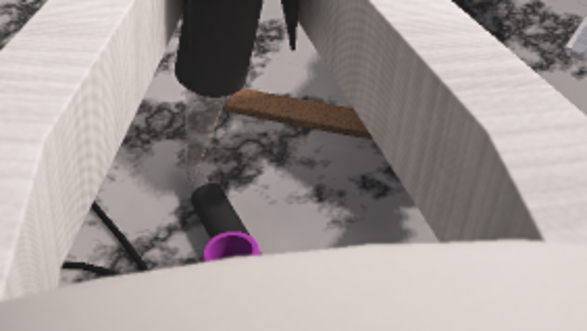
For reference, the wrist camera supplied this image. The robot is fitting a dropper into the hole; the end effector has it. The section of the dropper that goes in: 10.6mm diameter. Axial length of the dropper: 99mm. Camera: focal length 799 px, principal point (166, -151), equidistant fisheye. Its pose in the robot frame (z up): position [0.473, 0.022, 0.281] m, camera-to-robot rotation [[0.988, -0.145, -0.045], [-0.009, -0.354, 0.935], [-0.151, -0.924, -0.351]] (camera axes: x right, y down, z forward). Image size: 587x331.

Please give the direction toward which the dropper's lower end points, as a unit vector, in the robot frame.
[-0.27, 0.03, -0.96]

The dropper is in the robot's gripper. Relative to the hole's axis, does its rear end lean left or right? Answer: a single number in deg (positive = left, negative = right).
-15

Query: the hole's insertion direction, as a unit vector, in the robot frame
[0.00, 0.00, -1.00]

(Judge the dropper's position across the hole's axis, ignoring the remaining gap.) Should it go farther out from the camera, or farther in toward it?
Farther in toward the camera, 4.2 mm.

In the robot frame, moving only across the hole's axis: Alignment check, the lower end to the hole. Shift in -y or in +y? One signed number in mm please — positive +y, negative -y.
-3.7

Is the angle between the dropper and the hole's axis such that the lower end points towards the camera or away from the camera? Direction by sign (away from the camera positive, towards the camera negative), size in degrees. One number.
3
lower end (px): (189, 179)
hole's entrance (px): (230, 251)
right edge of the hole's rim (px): (252, 247)
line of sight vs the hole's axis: 40 deg
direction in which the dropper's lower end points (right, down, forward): [-0.12, 0.92, 0.37]
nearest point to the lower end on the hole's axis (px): (219, 186)
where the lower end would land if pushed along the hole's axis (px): (202, 244)
